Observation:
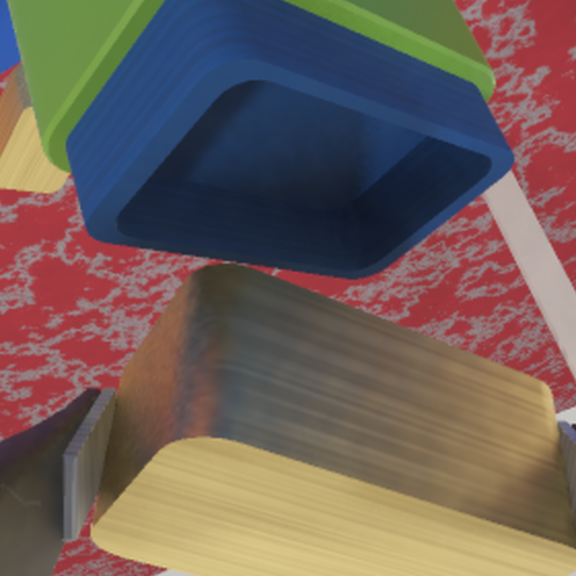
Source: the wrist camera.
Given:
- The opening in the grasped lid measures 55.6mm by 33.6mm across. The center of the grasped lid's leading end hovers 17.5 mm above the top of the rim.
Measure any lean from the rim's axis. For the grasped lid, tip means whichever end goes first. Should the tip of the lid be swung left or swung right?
It should be swung left.

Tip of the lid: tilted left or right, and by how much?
Right by 16°

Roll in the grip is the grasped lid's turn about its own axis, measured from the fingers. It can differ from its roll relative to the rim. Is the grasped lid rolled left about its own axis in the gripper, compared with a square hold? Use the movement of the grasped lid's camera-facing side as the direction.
no

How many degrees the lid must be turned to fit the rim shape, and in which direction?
10° clockwise

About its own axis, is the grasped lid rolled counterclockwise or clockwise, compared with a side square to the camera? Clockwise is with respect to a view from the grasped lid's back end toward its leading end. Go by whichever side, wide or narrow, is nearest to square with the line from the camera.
clockwise

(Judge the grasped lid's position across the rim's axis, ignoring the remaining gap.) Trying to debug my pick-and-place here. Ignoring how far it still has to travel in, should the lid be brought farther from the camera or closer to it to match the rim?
Closer

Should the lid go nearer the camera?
Yes

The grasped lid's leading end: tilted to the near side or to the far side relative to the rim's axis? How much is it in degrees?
18° to the far side

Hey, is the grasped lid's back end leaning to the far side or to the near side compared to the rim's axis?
near side

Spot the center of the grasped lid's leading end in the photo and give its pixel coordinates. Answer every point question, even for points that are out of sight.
[333, 389]

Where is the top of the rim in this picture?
[315, 195]

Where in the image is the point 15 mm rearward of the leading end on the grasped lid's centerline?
[332, 479]

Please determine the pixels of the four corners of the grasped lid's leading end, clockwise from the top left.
[205, 247], [571, 390], [423, 489], [109, 389]

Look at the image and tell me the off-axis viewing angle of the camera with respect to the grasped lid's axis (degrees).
56

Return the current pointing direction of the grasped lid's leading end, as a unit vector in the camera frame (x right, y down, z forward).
[0.07, -0.78, 0.63]

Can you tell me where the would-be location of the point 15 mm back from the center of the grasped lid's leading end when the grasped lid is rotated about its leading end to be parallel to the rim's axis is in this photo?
[368, 484]

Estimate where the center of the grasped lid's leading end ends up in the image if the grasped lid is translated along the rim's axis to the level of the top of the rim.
[296, 290]
